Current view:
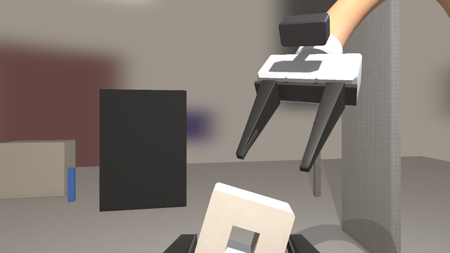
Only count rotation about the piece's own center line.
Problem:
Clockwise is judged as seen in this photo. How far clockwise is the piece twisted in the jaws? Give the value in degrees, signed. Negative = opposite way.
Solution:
17
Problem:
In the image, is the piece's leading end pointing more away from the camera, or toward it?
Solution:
away
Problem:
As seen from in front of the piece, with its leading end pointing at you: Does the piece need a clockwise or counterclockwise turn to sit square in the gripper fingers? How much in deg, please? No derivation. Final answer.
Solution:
17 degrees clockwise
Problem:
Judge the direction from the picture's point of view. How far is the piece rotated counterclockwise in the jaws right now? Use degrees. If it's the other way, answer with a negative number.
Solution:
-17
